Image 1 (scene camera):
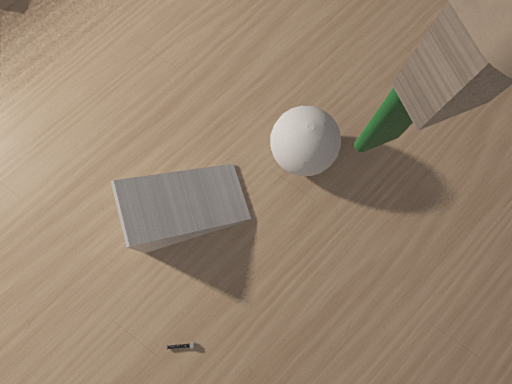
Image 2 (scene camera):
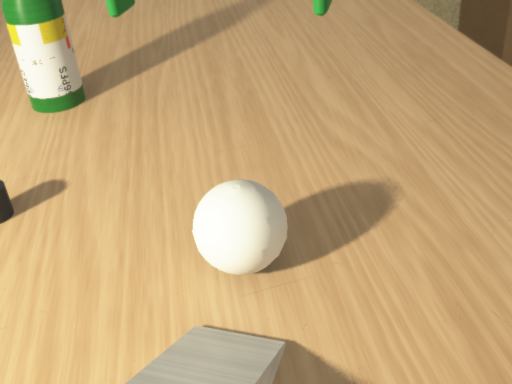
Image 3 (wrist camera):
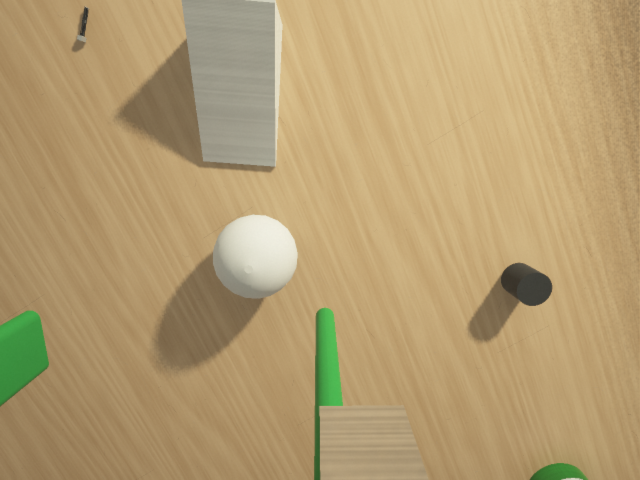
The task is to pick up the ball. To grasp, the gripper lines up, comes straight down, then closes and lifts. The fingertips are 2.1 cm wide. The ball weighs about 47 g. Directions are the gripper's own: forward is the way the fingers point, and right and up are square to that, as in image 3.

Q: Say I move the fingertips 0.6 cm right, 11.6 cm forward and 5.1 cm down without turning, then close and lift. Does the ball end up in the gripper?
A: No

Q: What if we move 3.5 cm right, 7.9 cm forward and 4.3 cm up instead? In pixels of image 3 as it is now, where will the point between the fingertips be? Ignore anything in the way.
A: (299, 180)

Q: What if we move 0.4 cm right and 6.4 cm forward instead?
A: (235, 274)

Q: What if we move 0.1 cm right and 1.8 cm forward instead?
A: (202, 314)
